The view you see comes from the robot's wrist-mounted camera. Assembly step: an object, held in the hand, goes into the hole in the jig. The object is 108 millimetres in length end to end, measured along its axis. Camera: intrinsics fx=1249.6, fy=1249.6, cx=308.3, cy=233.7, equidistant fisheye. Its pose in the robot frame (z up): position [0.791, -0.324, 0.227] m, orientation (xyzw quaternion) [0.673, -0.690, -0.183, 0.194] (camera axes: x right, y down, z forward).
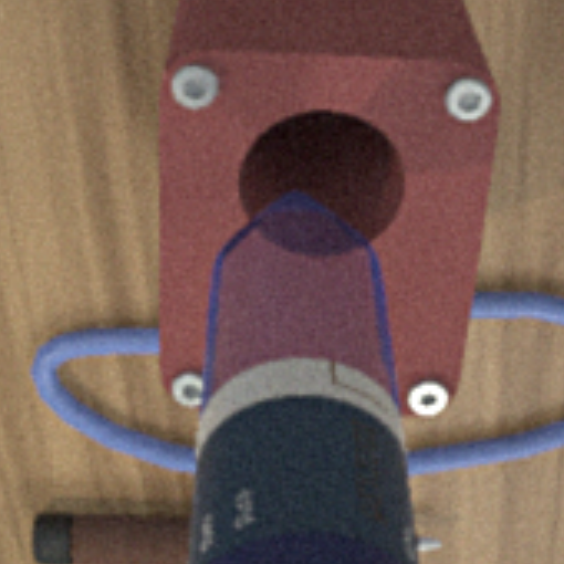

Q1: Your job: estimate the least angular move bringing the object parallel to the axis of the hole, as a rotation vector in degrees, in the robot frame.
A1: [0, 0, 0]
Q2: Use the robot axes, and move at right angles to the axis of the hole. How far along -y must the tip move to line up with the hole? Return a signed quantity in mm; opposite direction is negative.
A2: +4.3
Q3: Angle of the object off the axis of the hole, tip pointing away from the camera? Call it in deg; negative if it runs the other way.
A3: 0.0
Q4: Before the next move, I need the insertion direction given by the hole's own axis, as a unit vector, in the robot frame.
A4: [0.00, 0.00, -1.00]
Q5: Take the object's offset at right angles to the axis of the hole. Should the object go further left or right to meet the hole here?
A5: right
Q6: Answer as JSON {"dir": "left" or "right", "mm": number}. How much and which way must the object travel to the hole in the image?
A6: {"dir": "right", "mm": 4.3}
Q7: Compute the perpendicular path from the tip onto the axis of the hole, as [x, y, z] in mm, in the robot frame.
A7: [0.2, -4.3, 0.0]
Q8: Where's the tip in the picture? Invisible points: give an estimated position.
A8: (295, 208)
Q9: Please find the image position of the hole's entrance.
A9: (321, 185)
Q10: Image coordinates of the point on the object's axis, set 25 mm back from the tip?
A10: (297, 300)
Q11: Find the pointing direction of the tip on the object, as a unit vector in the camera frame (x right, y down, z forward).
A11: [-0.02, -0.51, 0.86]
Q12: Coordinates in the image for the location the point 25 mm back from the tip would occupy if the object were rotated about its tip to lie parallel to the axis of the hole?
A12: (297, 300)
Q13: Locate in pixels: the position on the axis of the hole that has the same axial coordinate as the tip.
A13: (323, 206)
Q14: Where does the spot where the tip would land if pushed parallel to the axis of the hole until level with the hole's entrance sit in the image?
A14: (294, 187)
